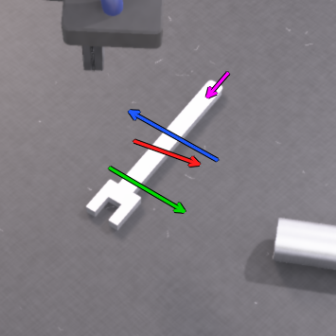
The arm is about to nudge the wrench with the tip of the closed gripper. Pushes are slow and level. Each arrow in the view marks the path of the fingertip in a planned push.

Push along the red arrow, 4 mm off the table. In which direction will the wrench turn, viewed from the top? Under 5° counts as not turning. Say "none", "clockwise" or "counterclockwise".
clockwise
